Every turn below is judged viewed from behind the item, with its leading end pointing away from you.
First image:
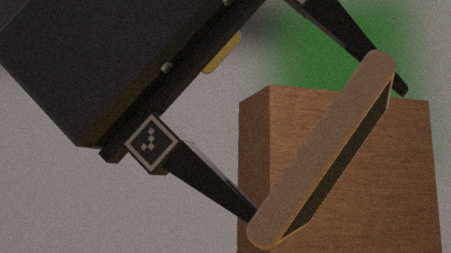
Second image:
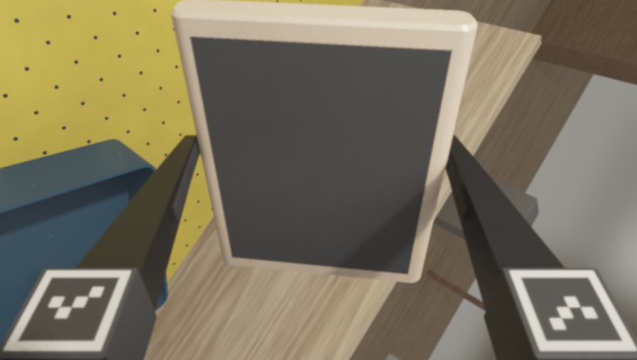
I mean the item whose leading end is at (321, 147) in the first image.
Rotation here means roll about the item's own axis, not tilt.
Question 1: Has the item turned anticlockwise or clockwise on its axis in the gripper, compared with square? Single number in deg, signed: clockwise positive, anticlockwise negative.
+6.8
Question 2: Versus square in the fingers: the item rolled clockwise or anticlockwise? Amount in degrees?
Clockwise, 6.8 deg
